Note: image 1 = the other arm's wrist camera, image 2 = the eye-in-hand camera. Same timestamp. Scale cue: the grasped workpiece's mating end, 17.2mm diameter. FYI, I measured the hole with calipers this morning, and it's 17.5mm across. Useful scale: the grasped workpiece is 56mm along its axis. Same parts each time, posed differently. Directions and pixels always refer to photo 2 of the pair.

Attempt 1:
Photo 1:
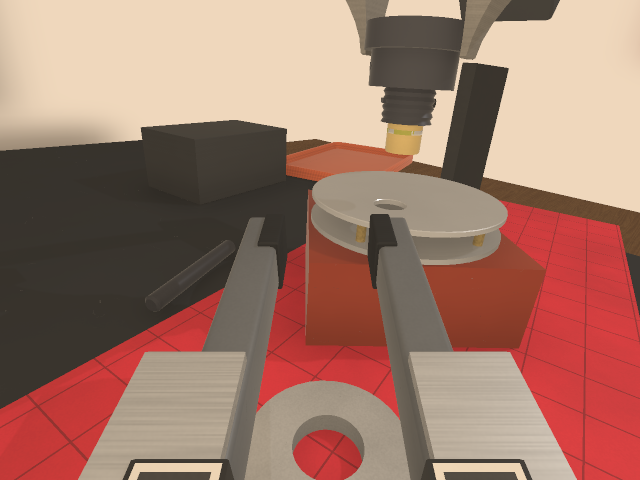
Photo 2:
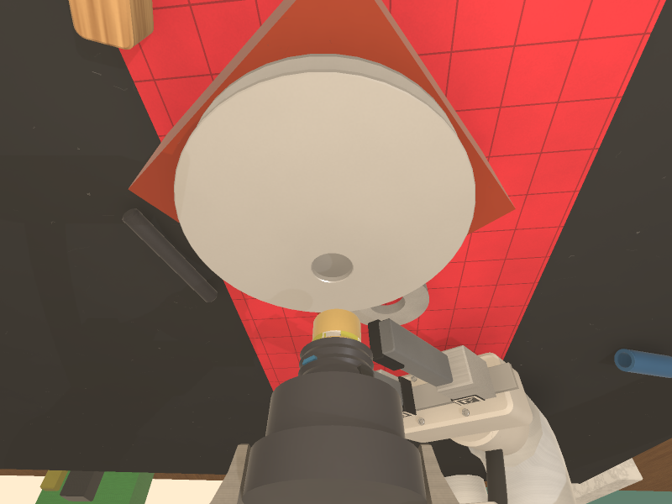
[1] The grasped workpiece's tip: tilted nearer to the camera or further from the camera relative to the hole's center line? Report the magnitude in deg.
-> 0°

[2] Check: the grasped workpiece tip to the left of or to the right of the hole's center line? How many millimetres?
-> Right, 2 mm

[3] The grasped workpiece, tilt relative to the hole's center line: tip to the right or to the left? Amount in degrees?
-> Right, 1°

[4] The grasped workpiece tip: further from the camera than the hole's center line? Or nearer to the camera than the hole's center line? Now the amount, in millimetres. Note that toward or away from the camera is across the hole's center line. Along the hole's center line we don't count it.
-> Nearer, 1 mm
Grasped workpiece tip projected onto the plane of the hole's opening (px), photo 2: (336, 266)

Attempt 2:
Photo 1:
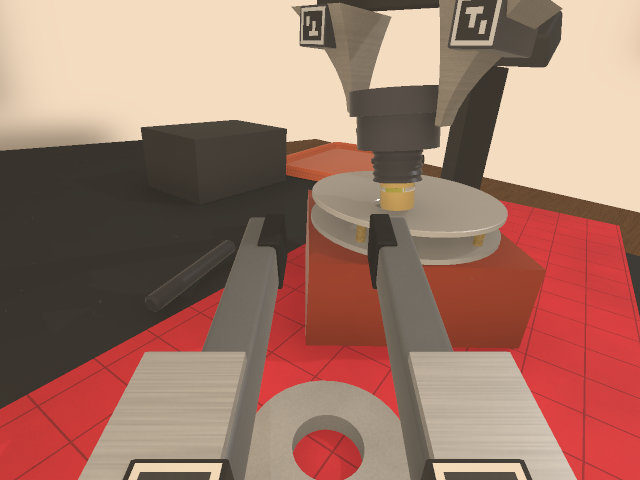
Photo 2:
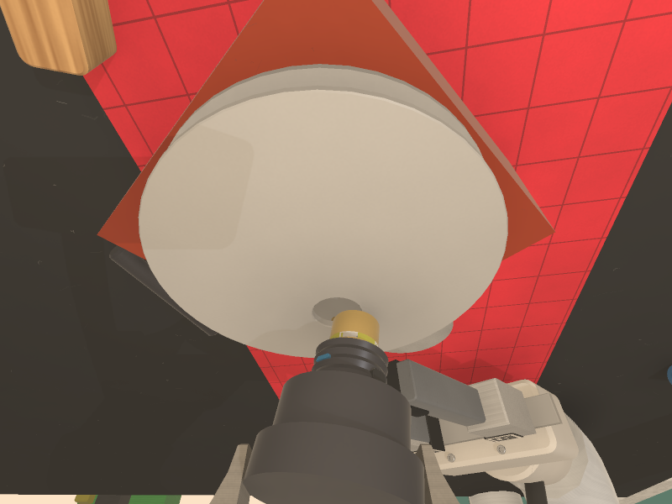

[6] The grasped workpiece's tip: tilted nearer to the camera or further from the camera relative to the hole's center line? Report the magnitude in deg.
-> Further, 1°

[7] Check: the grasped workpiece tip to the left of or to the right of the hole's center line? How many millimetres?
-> Right, 7 mm

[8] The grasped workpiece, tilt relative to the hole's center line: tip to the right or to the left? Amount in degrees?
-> Right, 9°

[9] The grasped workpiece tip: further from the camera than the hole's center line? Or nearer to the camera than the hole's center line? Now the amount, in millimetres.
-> Further, 5 mm
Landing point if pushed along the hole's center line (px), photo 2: (356, 320)

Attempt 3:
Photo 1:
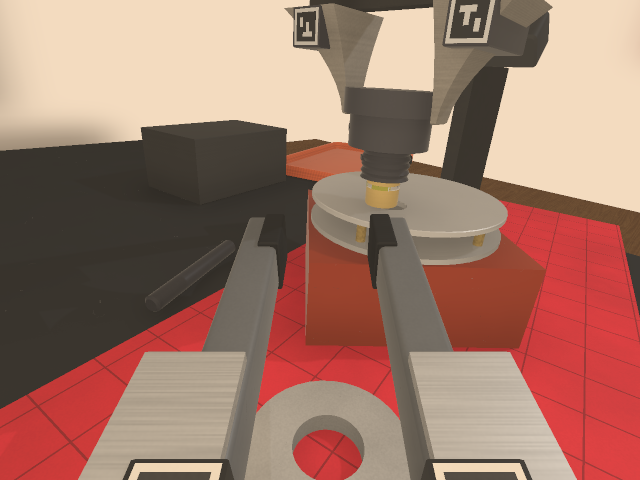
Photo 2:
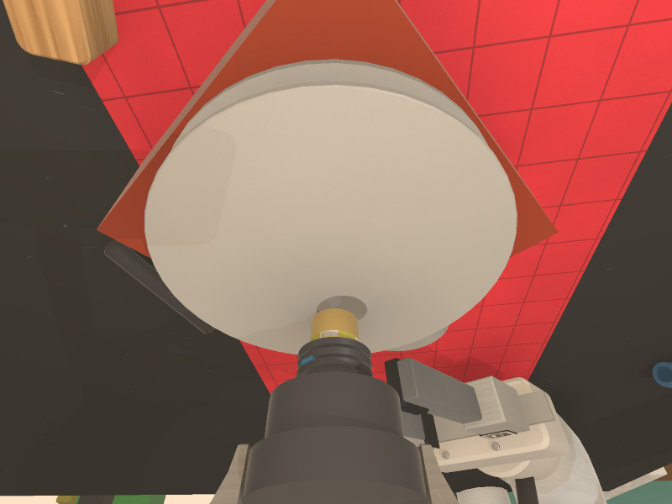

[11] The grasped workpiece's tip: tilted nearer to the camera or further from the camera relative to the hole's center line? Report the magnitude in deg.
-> 0°

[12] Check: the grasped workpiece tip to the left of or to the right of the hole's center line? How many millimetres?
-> Left, 3 mm

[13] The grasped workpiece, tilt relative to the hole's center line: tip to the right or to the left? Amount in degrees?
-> Right, 1°

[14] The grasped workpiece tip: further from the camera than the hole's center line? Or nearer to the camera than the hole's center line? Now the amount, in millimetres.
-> Further, 5 mm
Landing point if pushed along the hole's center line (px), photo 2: (334, 319)

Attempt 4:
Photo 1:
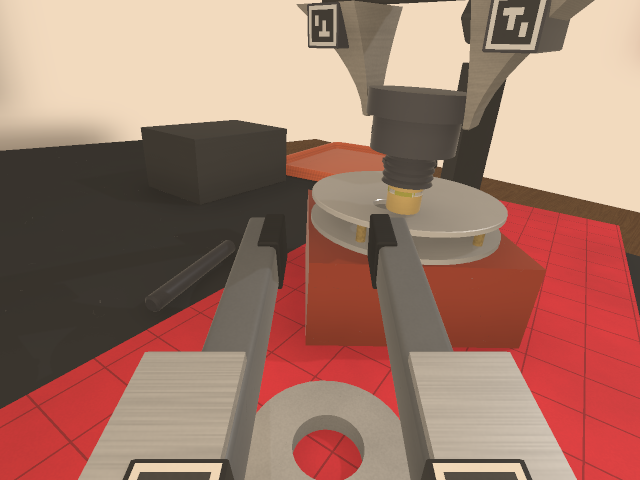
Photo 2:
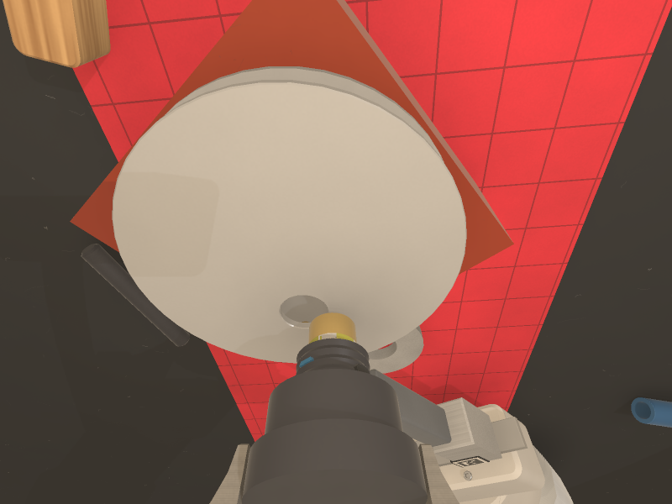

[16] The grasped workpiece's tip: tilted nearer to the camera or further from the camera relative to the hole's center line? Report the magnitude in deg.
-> Nearer, 1°

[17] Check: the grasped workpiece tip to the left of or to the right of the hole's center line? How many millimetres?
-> Right, 11 mm

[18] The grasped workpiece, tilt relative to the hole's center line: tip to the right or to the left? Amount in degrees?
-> Left, 1°

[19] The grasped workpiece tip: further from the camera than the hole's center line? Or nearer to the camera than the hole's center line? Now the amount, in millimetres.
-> Further, 5 mm
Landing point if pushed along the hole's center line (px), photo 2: (332, 323)
